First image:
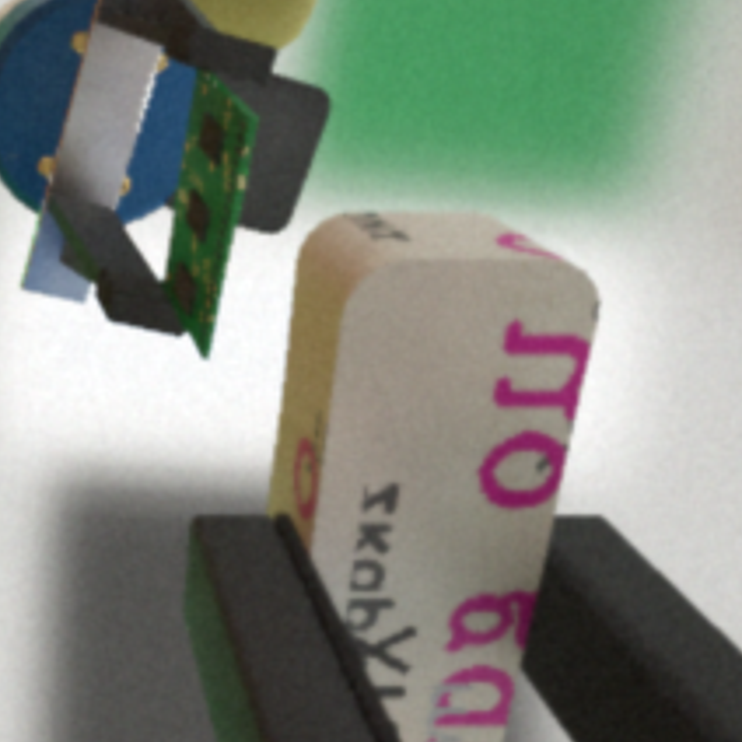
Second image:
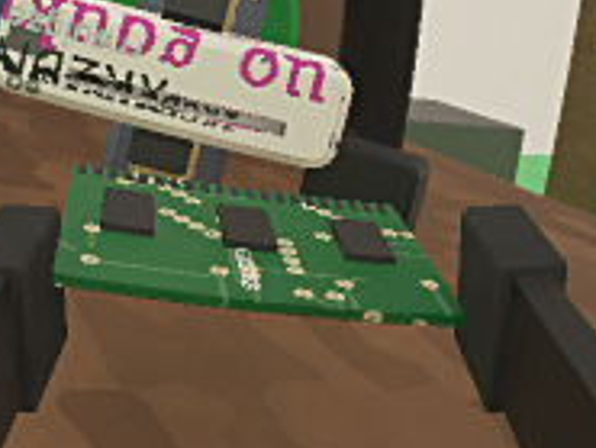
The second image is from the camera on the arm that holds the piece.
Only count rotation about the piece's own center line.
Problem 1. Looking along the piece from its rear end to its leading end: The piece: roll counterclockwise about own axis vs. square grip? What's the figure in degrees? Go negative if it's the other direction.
-10.3

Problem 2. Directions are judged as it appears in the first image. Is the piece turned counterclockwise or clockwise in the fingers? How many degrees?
Counterclockwise, 10.3°

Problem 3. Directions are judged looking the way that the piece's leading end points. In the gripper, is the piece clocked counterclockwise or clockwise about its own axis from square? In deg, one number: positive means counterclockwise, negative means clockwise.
-10.3

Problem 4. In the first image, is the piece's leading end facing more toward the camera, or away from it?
Toward
